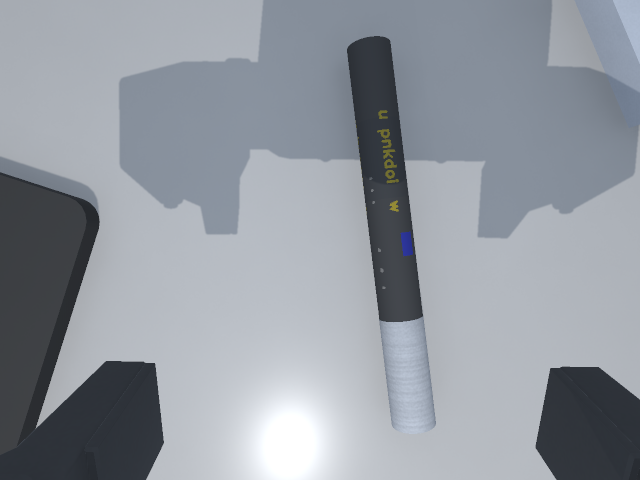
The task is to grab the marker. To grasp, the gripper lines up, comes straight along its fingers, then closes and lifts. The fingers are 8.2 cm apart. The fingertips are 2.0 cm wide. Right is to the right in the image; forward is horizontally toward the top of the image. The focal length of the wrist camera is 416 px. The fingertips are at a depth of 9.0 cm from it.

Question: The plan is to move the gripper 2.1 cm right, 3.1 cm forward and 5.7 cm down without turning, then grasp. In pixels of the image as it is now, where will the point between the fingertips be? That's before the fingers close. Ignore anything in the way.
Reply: [399, 251]

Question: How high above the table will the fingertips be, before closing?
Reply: 1.6 cm

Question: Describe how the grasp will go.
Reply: It slips out of the fingers as they lift.
